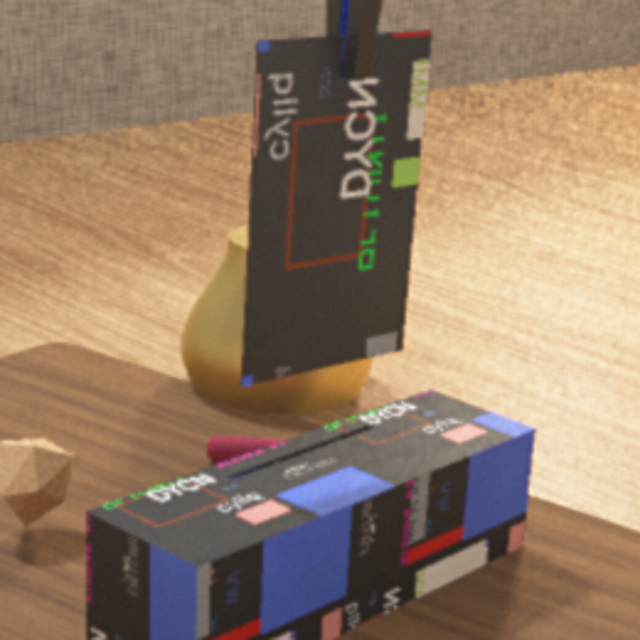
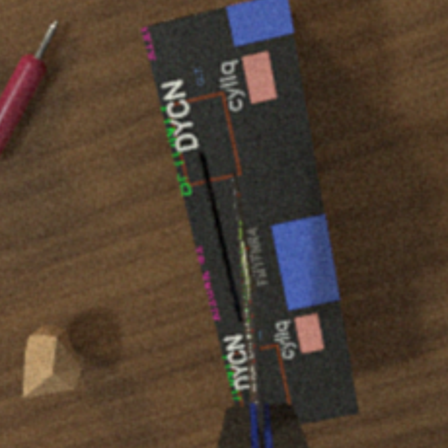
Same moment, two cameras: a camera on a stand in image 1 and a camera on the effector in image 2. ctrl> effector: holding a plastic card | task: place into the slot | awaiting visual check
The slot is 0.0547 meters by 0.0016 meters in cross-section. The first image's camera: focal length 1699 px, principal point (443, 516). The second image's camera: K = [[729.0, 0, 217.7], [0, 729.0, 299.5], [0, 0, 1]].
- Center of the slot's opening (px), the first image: (304, 450)
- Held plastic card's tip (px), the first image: (324, 367)
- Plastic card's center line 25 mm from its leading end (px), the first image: (331, 276)
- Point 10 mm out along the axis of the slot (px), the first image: (305, 416)
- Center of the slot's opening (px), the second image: (222, 241)
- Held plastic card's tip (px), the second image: (240, 265)
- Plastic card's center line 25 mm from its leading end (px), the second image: (245, 301)
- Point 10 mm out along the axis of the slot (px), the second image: (222, 252)
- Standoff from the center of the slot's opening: 25.4 mm
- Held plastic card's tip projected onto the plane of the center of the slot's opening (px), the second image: (239, 236)
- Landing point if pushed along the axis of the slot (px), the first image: (320, 456)

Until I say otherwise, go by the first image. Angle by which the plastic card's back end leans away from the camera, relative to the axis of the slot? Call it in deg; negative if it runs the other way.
-1

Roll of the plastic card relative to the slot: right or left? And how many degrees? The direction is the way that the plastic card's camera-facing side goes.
8° left

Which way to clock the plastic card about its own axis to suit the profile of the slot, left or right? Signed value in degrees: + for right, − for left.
8

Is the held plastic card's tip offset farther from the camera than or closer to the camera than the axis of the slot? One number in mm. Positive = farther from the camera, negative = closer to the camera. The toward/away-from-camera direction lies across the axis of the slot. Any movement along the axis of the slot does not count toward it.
-3.1

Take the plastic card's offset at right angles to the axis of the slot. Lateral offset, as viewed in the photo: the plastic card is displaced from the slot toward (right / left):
Right

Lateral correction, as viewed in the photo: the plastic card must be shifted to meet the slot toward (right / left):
Left

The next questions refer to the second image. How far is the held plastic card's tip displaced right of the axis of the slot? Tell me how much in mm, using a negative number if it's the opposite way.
5.1

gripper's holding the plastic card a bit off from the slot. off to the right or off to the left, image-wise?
to the right
